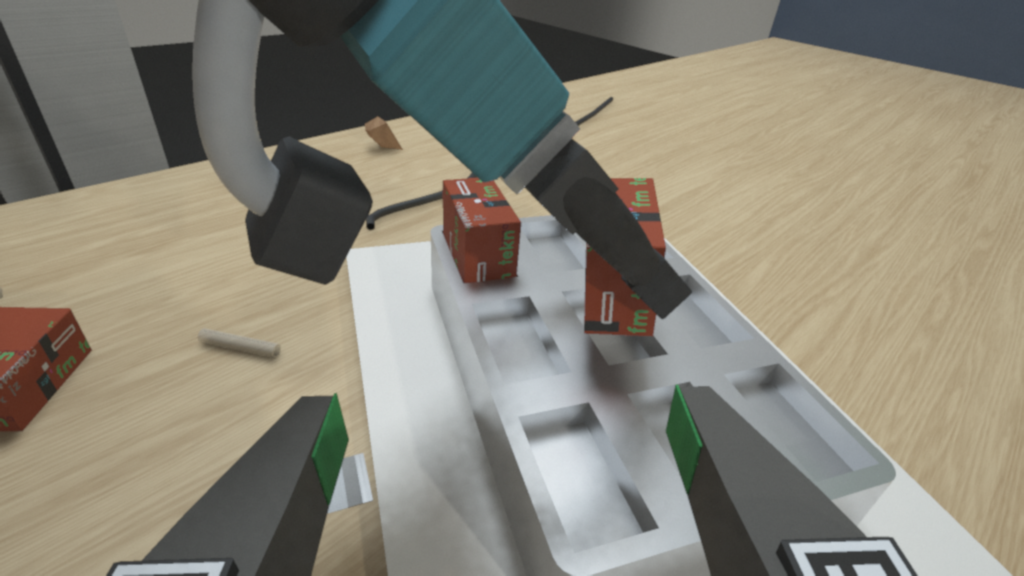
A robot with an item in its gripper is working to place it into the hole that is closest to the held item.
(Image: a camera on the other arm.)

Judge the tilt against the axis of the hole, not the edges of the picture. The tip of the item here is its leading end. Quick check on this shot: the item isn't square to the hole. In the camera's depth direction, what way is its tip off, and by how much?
Away from the camera, 5°

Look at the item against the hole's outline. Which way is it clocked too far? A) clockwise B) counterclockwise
A

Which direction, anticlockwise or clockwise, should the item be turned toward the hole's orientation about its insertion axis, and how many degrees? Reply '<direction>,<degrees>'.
anticlockwise,24

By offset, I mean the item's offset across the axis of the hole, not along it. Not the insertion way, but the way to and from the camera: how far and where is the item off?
5.2 mm too close to the camera

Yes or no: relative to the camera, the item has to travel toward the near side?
No

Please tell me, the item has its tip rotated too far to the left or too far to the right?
Too far to the right.

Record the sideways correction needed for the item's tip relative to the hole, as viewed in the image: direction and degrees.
Left, 6°

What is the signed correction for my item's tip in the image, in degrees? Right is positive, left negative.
-6°

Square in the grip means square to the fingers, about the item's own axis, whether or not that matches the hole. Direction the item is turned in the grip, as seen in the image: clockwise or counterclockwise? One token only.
clockwise

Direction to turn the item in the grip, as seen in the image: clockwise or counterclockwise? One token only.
counterclockwise
